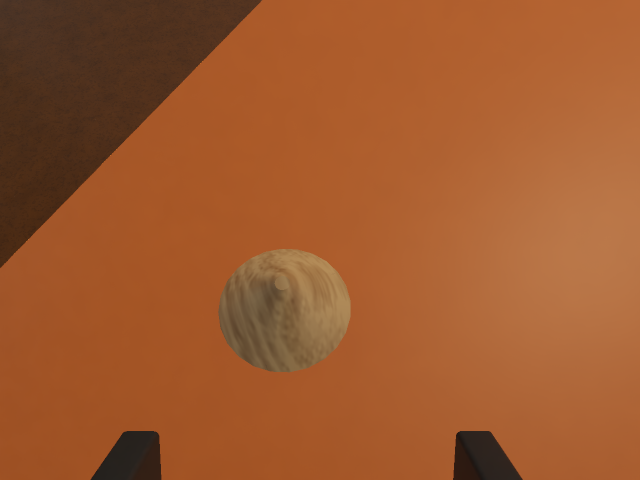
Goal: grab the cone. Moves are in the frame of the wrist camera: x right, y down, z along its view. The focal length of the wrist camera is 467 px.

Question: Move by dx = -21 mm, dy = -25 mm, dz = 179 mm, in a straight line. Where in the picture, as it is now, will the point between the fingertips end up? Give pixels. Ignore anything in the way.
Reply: (279, 273)

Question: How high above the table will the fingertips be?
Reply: -2 mm

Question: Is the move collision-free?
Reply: No.

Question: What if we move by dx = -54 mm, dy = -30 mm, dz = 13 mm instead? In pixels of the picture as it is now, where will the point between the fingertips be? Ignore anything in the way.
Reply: (67, 304)

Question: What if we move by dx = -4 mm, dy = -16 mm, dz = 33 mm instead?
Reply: (297, 345)
